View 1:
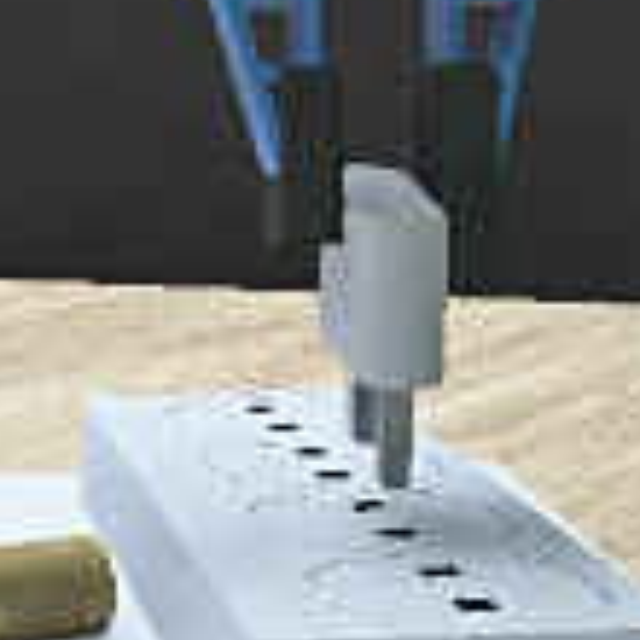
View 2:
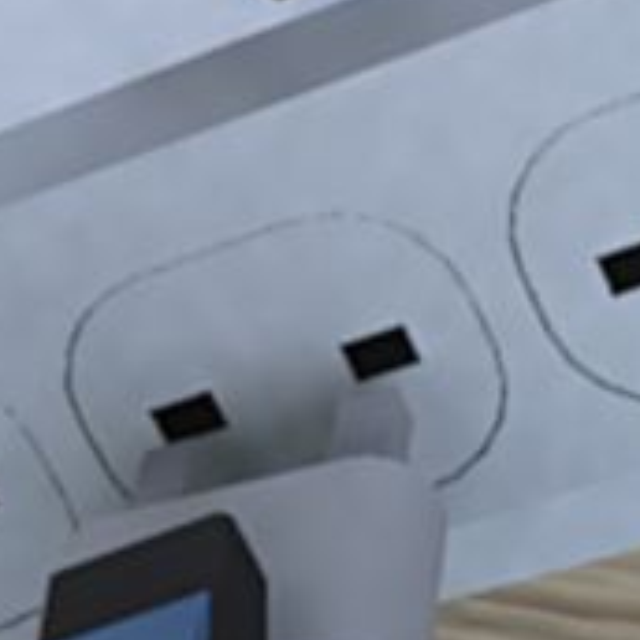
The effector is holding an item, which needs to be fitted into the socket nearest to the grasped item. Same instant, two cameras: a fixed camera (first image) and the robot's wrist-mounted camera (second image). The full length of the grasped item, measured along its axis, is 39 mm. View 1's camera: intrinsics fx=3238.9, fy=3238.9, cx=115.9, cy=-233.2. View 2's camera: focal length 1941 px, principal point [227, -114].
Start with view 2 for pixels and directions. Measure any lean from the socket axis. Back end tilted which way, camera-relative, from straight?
Away from the camera.

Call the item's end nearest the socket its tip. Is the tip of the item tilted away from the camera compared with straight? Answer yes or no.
no

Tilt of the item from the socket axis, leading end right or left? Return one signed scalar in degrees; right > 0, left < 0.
6
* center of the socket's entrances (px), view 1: [382, 519]
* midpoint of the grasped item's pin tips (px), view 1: [377, 460]
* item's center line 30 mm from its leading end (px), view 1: [381, 254]
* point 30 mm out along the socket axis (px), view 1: [378, 308]
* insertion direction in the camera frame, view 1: [0.01, 1.00, -0.05]
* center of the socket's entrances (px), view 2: [283, 386]
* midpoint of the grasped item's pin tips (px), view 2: [277, 431]
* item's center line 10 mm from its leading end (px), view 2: [259, 500]
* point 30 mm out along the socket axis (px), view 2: [263, 585]
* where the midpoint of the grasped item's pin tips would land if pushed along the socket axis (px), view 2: [282, 382]
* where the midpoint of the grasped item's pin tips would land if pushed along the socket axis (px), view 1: [378, 519]

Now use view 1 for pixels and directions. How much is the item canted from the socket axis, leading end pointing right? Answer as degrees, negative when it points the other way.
-2

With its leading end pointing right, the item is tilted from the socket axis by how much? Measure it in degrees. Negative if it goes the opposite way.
-2
